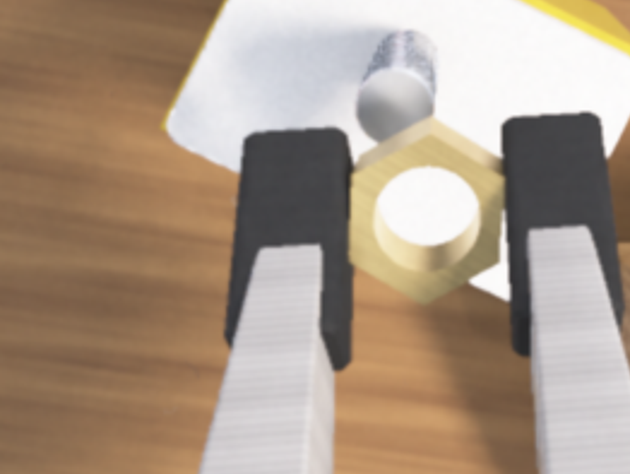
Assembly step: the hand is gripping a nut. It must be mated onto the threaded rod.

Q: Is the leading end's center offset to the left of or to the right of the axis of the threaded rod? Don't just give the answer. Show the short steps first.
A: Leading end at (428, 195), threaded rod at (394, 108)
Gap along the axis ≈ 7.4 mm
Pushed straight on, it lands at (430, 174)
Its miss has a component of 35.9 px to the right
Scale that way ≈ 10.46 px/mm
Offset = 35.9 / 10.46 = 3.4 mm
Final answer: right
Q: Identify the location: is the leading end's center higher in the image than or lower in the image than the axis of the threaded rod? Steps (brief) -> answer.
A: Leading end at (428, 195), threaded rod at (394, 108)
Gap along the axis ≈ 7.4 mm
Pushed straight on, it lands at (430, 174)
Its miss has a component of 67.1 px toward the bottom of the picture
Scale that way ≈ 10.32 px/mm
Offset = 67.1 / 10.32 = 6.5 mm
Final answer: lower
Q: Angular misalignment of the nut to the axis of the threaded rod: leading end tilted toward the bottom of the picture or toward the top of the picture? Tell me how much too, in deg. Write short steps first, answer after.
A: Leading end at (428, 195)
10 mm back along its center line: (426, 232)
If it were straight, that would be at (425, 229)
The difference has a component of 3.1 px toward the bottom of the picture
At about 12.09 px/mm, that's 3.1 / 12.09 = 0.3 mm
Its tail end leans asin(0.3 / 10) = 2° that way, so its leading end points toward the top of the picture
Final answer: 2° up
